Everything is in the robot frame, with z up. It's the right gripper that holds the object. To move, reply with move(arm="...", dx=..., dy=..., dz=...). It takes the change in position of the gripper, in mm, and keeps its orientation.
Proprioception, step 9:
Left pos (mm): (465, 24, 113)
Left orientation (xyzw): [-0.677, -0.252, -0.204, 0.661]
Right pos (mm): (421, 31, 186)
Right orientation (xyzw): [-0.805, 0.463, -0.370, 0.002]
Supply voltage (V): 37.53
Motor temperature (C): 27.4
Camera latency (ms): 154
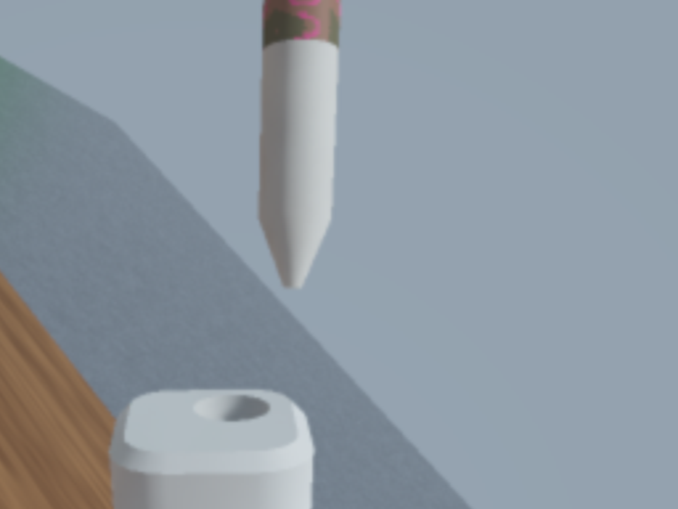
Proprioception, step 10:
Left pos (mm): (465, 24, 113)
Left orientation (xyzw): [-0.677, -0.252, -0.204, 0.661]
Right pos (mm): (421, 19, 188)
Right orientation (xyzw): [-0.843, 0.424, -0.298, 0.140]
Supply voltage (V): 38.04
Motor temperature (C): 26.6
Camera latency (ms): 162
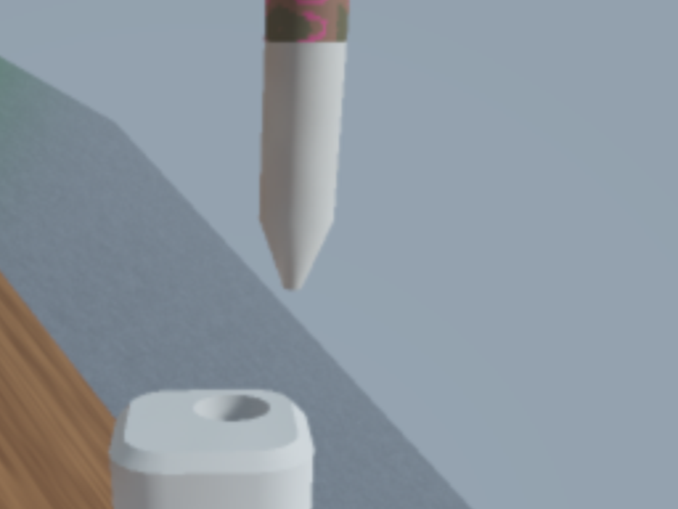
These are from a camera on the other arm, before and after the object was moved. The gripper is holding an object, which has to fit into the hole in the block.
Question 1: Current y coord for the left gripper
24
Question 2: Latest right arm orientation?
[-0.843, 0.424, -0.298, 0.140]
